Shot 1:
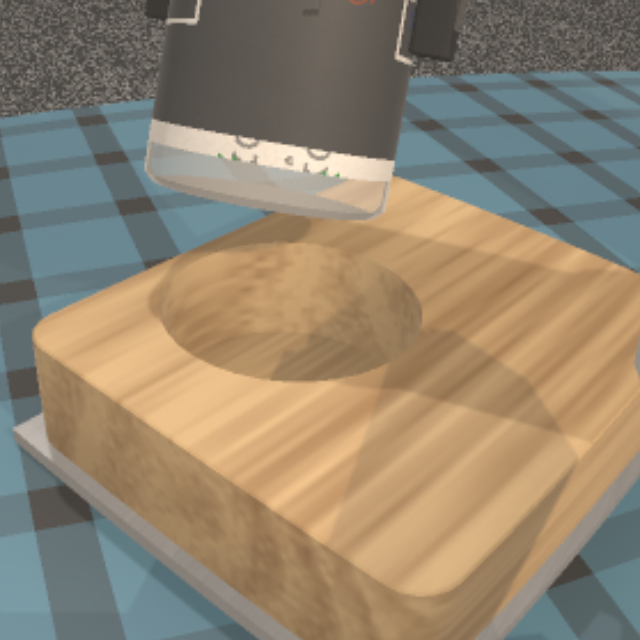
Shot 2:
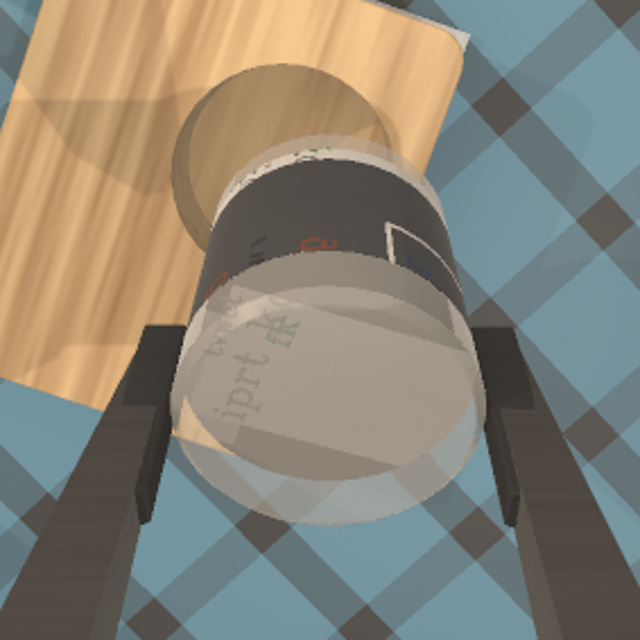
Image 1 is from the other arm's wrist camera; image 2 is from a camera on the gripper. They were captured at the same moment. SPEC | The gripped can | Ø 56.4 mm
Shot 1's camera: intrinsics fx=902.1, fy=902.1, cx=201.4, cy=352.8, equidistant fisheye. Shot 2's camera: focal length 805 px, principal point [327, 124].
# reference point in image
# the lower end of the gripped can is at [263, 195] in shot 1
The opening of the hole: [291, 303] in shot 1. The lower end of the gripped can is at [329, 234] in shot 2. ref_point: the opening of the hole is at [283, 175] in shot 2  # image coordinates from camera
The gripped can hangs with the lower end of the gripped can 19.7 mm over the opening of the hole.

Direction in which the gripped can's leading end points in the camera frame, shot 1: [-0.15, 0.95, 0.29]
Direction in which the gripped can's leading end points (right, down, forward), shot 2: [0.01, -0.43, 0.90]
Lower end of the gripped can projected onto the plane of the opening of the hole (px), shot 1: [262, 269]
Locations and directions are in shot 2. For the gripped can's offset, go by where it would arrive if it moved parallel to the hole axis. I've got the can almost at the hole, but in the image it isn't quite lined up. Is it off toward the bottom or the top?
bottom
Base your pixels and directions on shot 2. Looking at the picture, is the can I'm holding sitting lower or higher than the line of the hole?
lower
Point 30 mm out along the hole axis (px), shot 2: [276, 195]
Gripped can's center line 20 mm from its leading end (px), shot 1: [278, 111]
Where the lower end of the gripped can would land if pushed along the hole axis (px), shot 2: [329, 217]
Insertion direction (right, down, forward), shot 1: [0.01, 0.82, 0.57]
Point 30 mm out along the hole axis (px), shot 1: [296, 182]
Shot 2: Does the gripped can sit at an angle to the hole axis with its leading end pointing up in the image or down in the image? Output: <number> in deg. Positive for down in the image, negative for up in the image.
-20
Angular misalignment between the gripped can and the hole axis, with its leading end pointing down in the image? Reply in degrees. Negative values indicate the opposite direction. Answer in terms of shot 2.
-20
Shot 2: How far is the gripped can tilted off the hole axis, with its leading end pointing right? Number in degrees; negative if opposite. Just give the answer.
1
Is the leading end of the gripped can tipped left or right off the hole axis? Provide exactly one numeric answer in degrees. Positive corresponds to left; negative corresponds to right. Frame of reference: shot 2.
-1
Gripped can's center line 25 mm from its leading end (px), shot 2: [329, 297]
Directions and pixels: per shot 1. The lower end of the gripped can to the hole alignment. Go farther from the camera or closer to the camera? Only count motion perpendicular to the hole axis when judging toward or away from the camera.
Closer
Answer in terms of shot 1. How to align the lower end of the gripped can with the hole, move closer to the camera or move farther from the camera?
Closer
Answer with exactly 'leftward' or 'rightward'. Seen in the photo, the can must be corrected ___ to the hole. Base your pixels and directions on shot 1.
rightward
